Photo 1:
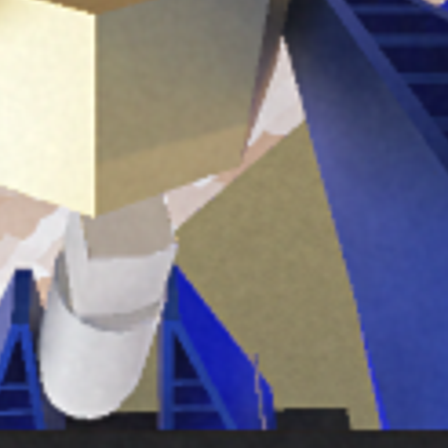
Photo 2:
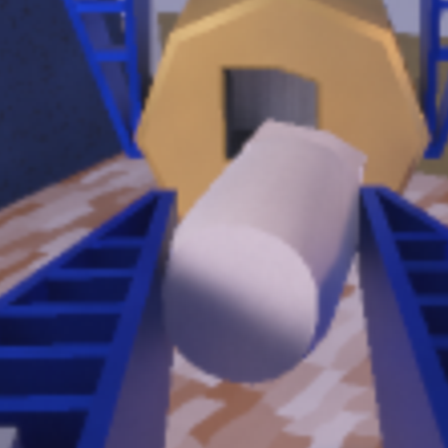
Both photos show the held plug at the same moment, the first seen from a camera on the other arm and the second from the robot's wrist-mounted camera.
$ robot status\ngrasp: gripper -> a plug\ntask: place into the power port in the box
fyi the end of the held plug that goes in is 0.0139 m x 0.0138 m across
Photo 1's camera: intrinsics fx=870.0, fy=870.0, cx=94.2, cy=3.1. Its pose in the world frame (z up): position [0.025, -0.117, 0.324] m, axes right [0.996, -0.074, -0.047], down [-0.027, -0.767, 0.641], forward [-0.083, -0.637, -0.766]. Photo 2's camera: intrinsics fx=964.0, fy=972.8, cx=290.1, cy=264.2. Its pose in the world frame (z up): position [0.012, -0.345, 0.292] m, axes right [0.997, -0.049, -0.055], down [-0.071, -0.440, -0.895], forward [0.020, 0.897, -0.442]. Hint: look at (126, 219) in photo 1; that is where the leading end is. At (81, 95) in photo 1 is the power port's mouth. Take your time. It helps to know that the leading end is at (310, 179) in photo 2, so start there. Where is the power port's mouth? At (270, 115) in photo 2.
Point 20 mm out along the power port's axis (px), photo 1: (83, 190)
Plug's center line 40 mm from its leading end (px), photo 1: (85, 369)
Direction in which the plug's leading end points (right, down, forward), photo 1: [0.16, -0.80, -0.58]
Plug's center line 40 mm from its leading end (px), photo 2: (240, 302)
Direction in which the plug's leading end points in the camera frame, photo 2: [0.19, -0.37, 0.91]
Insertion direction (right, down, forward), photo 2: [0.02, -0.46, 0.89]
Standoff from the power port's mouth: 26.7 mm
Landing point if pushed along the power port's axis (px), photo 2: (311, 114)
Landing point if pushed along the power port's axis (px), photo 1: (131, 96)
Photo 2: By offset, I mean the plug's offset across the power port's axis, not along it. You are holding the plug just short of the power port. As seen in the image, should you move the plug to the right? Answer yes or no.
No
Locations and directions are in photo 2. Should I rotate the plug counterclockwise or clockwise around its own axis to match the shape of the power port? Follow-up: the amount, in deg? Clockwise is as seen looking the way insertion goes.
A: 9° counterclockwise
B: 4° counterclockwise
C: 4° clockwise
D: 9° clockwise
A
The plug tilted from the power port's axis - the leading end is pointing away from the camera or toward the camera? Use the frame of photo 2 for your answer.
Away
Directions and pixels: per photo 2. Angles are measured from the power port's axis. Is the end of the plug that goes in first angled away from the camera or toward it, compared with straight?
away
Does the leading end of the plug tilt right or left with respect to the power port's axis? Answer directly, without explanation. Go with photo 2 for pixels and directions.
Right
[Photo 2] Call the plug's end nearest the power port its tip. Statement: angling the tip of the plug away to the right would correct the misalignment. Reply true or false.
false
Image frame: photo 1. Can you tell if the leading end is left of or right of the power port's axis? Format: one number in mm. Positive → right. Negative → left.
6.5
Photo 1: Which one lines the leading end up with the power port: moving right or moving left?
Left
